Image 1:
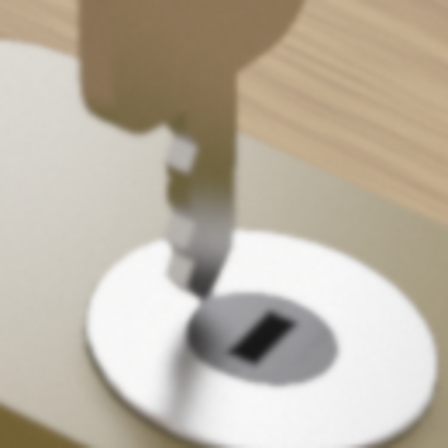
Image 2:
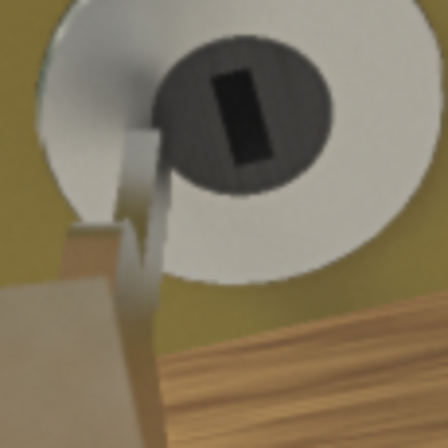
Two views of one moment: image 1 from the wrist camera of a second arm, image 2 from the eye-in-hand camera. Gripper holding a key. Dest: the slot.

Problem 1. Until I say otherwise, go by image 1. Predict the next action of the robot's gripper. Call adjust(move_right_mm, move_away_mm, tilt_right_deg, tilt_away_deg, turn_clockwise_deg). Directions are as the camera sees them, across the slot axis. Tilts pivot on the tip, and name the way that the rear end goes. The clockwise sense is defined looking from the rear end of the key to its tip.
adjust(6.1, -2.8, 8, 0, -9)
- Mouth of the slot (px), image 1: (262, 338)
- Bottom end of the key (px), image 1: (197, 291)
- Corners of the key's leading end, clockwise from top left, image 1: (177, 292), (193, 280), (216, 291), (200, 303)
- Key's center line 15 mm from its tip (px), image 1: (198, 145)
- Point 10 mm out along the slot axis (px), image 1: (281, 244)
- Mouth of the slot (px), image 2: (242, 117)
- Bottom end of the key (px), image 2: (152, 146)
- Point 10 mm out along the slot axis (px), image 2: (250, 193)
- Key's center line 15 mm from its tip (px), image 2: (135, 280)
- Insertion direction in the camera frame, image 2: [-0.05, -0.69, 0.73]
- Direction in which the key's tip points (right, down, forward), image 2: [0.06, -0.75, 0.66]
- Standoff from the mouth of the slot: 1 mm
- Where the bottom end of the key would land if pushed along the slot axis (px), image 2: (152, 136)
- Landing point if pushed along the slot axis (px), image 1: (194, 304)
